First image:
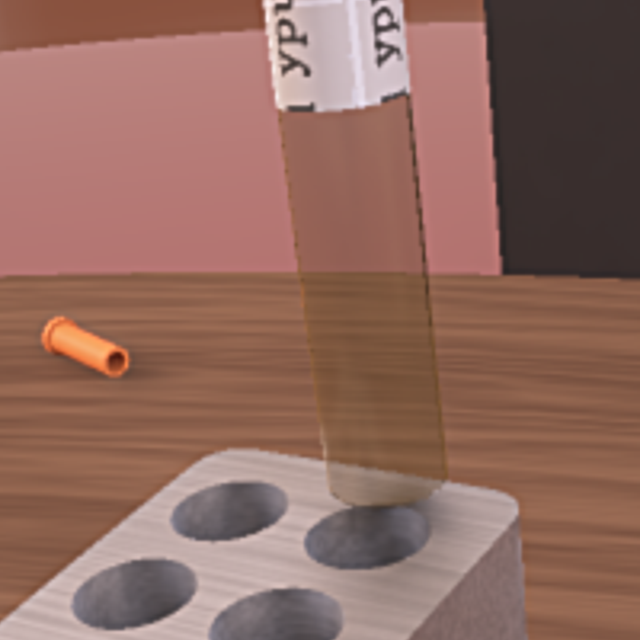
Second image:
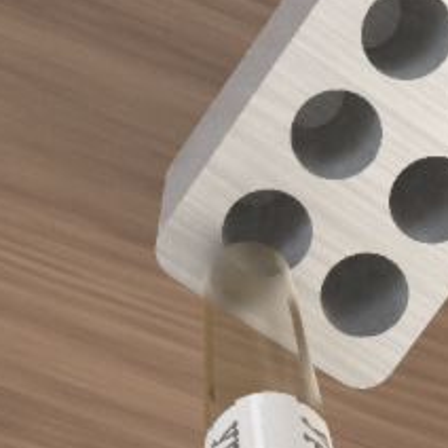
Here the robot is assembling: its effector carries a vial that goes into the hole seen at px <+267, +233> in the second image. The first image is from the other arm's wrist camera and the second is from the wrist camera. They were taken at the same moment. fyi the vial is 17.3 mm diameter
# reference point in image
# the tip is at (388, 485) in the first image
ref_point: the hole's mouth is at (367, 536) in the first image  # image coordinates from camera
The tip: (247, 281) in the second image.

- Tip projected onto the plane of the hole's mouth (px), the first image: (390, 502)
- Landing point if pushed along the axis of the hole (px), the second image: (246, 276)
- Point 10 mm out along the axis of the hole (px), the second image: (270, 249)
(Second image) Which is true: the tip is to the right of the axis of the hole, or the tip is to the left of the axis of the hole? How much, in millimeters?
Left, 5.4 mm
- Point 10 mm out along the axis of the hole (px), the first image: (359, 473)
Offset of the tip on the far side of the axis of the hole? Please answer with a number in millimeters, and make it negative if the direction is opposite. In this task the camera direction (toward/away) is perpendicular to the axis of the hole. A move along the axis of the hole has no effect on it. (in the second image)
8.1
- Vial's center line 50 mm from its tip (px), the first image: (348, 145)
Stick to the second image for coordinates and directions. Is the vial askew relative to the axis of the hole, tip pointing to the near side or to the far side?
Near side
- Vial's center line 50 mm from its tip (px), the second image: (264, 422)
